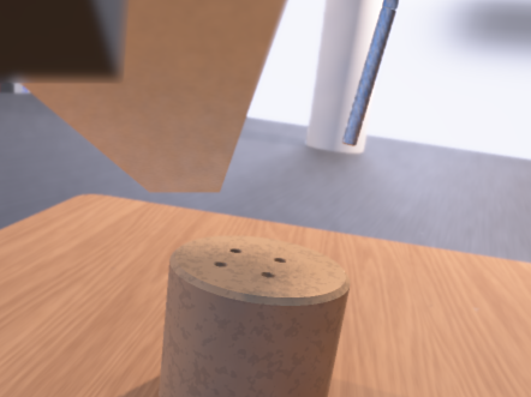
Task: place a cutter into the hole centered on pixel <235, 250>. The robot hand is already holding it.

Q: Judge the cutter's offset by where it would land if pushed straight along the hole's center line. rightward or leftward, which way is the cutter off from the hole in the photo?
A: rightward
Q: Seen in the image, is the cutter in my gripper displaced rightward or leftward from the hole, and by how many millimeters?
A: Rightward, 21.8 mm
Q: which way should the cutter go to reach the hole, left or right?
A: left
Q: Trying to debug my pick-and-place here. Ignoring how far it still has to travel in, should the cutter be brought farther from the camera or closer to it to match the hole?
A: Farther
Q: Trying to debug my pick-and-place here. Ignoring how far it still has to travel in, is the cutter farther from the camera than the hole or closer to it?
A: Closer
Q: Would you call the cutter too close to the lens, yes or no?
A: Yes
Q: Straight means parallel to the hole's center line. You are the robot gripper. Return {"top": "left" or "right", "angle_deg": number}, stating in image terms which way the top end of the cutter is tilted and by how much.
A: {"top": "right", "angle_deg": 6.4}
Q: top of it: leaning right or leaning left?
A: right
